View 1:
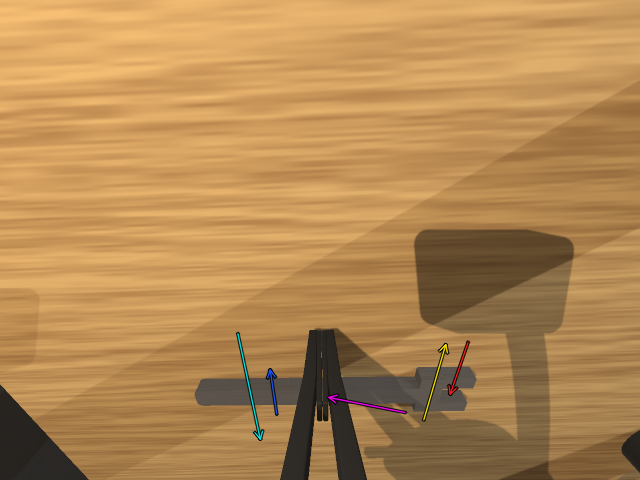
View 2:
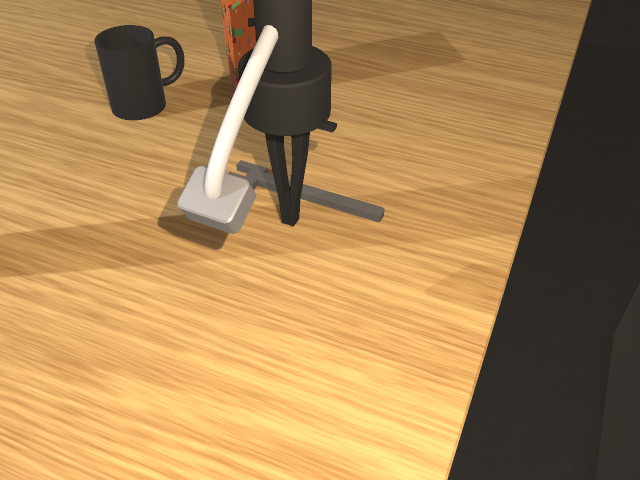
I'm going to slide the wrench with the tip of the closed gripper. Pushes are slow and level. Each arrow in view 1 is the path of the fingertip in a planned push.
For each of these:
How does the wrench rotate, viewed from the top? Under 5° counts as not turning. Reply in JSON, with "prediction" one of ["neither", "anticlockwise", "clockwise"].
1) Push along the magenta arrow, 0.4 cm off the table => {"prediction": "neither"}
